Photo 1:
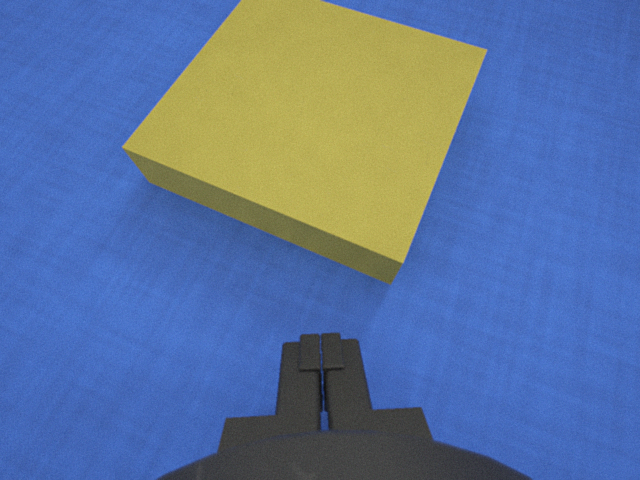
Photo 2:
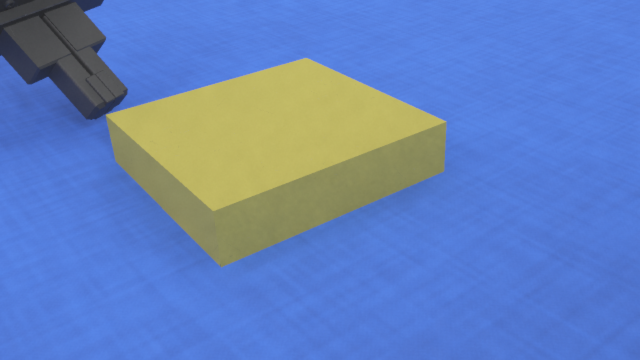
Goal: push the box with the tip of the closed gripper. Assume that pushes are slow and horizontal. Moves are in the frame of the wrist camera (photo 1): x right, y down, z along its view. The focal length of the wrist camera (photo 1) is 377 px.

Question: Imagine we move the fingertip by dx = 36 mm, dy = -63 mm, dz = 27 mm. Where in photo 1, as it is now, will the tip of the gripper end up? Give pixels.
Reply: (412, 168)

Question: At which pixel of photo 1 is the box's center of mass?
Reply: (316, 116)

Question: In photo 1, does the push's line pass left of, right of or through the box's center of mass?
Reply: Right of it

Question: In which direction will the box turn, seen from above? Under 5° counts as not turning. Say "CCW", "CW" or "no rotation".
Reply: CCW
